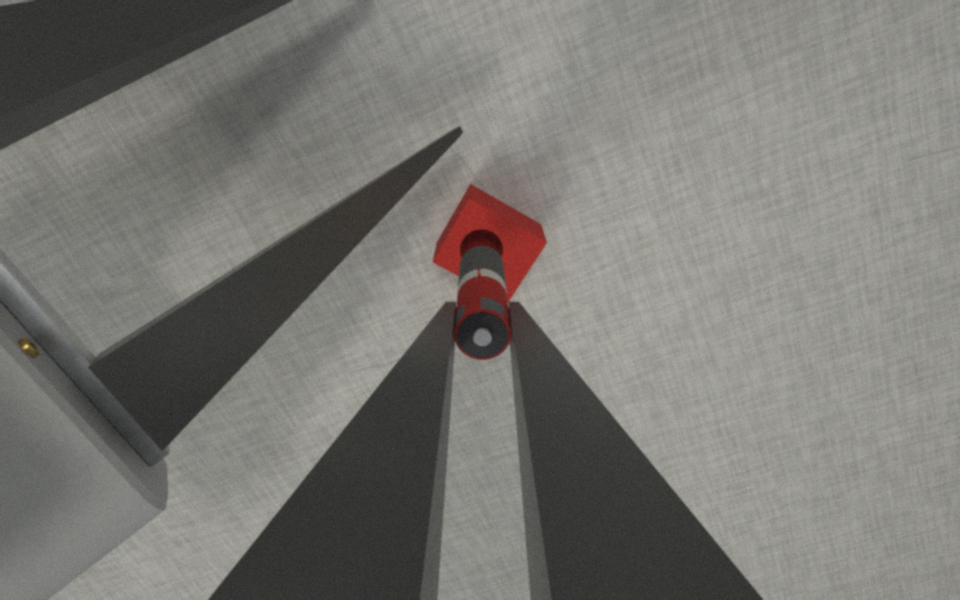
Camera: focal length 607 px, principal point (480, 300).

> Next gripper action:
It's lined up and straight, so slide it straight in.
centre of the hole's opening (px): (481, 250)
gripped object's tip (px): (481, 266)
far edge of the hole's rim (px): (481, 270)
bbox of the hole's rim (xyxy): [459, 229, 502, 270]
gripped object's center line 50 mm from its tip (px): (482, 335)
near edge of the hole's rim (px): (481, 229)
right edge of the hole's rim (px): (503, 249)
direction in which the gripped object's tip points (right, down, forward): [0.00, -0.40, 0.92]
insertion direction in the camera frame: [0.00, -0.40, 0.92]
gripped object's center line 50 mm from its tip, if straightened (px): (482, 335)
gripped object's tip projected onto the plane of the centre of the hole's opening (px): (481, 250)
